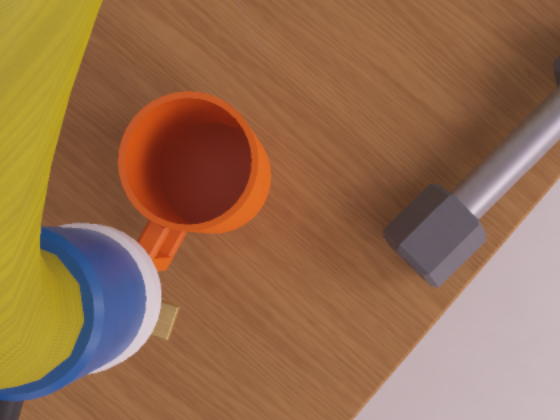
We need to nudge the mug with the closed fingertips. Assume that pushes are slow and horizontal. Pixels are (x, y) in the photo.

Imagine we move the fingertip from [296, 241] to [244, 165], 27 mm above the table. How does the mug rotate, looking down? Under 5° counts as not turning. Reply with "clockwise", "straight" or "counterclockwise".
counterclockwise
